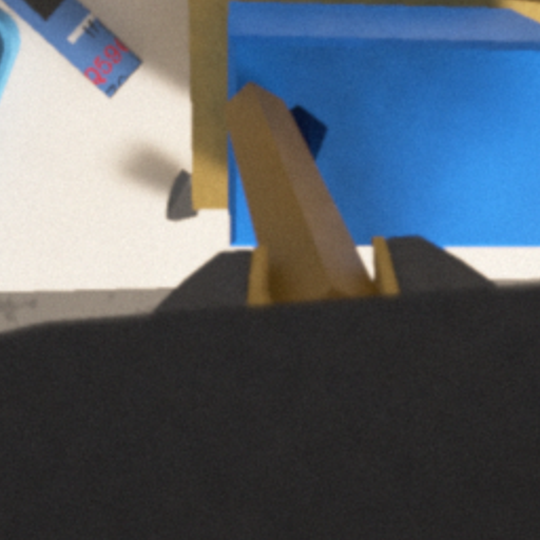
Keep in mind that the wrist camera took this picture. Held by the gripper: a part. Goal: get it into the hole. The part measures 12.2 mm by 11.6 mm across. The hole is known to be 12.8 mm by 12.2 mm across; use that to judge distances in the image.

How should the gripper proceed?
Tilt the part's tail end 4° left, pivoting on its tip. Turn it 7° clockwise, as seen from its tail end. Move the part 9 mm right and 5 mm down in the image. Then guide it straight in.
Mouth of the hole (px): [297, 136]
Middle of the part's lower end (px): [253, 113]
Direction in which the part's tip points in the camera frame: [-0.13, -0.47, 0.87]
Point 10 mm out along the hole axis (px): [300, 150]
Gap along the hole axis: 2 mm
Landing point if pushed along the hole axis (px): [253, 110]
